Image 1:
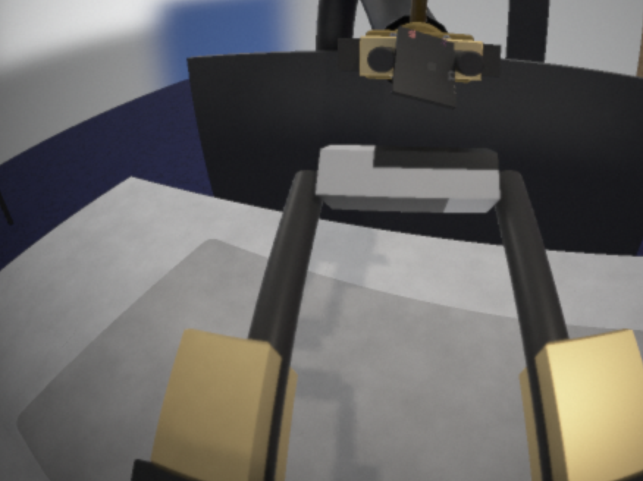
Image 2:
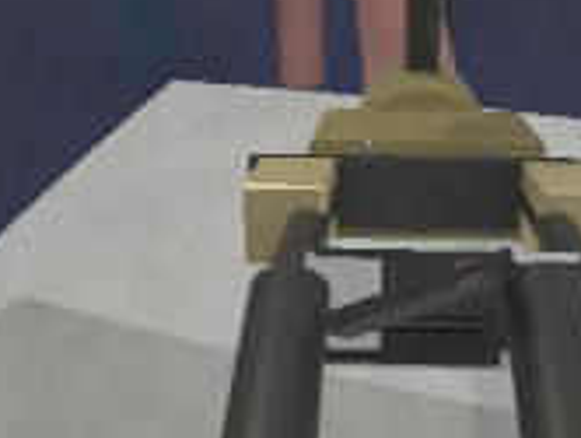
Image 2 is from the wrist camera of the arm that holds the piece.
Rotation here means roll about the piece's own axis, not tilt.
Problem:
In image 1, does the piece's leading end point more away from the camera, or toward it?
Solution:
Toward

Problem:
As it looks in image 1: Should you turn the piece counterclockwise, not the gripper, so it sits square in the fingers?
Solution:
Yes
